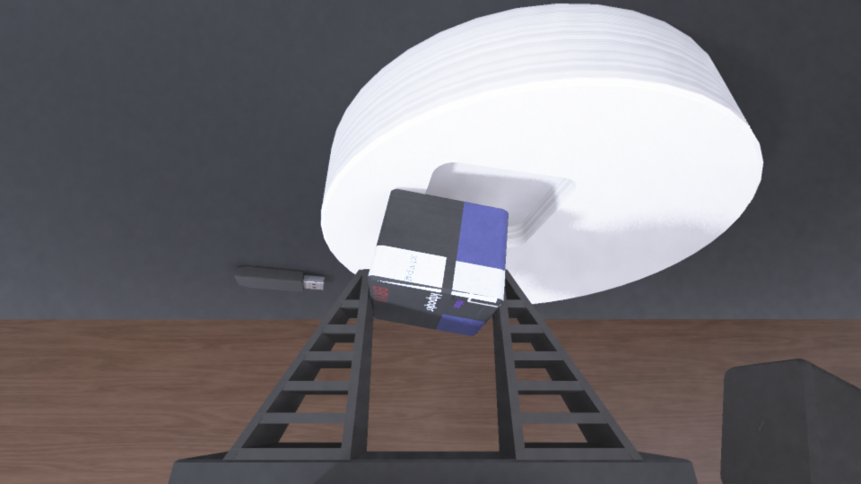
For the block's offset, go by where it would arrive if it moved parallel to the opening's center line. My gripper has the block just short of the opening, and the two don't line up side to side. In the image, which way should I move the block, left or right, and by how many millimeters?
Right, 14.1 mm

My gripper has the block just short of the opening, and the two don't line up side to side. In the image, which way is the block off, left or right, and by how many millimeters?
Left, 14.1 mm

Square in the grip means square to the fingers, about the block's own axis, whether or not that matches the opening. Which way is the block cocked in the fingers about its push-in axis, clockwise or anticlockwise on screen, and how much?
clockwise, 6°

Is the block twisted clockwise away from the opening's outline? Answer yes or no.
No

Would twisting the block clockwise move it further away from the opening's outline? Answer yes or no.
No

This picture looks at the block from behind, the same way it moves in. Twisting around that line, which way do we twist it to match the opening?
Clockwise.

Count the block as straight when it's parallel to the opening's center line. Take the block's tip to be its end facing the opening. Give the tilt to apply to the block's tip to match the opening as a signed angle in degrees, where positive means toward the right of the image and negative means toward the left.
-9°

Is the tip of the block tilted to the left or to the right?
The tip is tilted to the right.

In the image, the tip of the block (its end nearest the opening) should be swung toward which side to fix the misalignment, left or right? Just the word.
left

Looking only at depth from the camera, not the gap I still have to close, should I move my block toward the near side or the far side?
Toward the near side.

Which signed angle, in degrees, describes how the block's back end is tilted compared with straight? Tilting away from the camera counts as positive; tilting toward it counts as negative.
-3°
